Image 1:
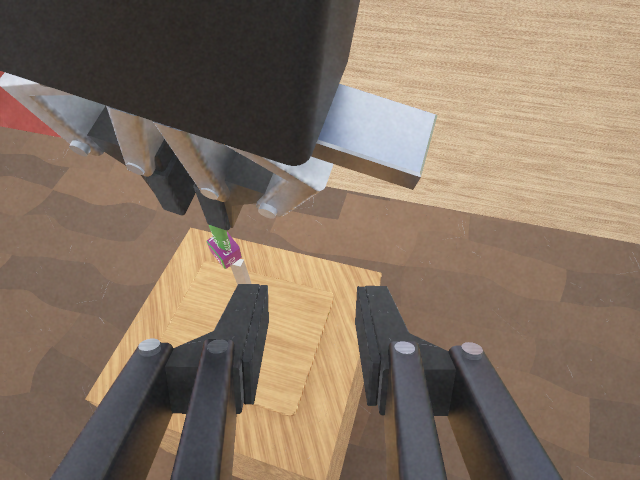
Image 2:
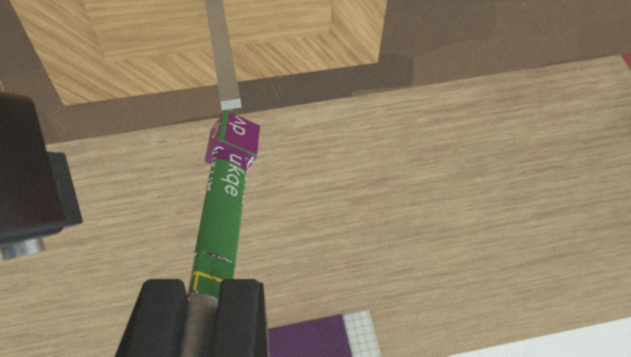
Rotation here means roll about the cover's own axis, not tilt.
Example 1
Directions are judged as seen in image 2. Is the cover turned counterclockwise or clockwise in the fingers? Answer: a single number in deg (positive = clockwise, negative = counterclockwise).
+32
